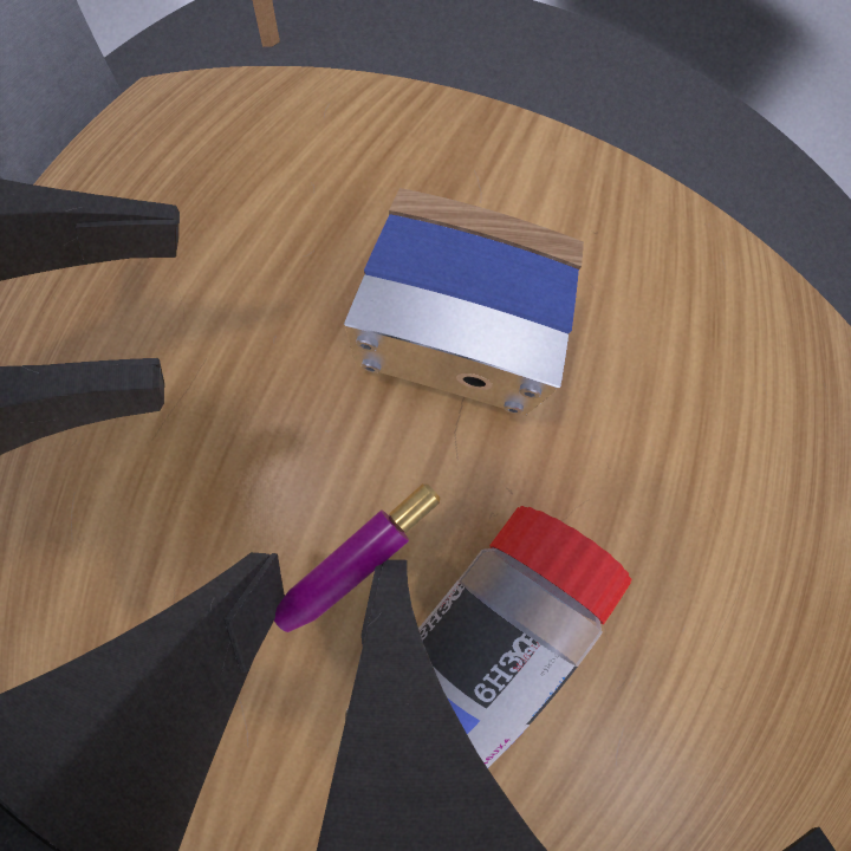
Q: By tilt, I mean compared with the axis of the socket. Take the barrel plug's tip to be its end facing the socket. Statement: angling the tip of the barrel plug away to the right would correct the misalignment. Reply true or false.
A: false

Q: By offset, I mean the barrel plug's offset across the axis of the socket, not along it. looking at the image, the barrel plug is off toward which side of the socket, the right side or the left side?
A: the left side

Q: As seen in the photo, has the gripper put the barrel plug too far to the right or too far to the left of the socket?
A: It has put it too far to the left.

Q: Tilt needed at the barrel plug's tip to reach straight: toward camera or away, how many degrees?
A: Away, 3°

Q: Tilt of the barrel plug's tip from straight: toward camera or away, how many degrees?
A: Toward, 3°

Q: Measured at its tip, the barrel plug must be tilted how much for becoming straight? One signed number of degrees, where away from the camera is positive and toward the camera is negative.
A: +3°

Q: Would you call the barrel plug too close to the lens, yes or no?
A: Yes

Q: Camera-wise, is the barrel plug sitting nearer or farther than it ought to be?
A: nearer
